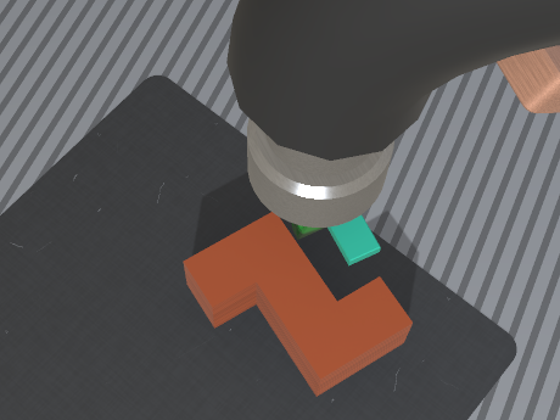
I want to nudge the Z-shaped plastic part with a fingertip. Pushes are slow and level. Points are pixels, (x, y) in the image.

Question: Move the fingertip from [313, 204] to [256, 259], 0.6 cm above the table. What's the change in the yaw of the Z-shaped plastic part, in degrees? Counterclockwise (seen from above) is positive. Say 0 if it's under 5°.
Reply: 25
